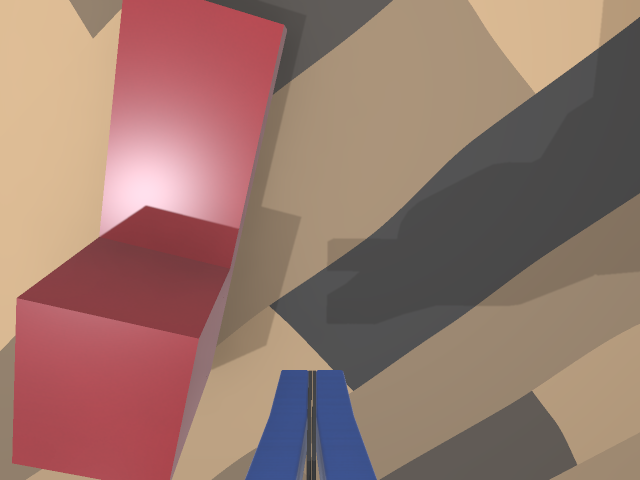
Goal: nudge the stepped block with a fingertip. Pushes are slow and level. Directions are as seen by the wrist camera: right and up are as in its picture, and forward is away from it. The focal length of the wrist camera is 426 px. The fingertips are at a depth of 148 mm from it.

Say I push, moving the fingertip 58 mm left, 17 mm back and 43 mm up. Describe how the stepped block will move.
It slides, and turns counterclockwise by about 20° (seen from above).

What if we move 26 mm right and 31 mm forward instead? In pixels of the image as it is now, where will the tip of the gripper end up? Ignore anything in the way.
(375, 361)

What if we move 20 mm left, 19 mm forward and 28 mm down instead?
(261, 440)

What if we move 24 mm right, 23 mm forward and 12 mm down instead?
(371, 396)
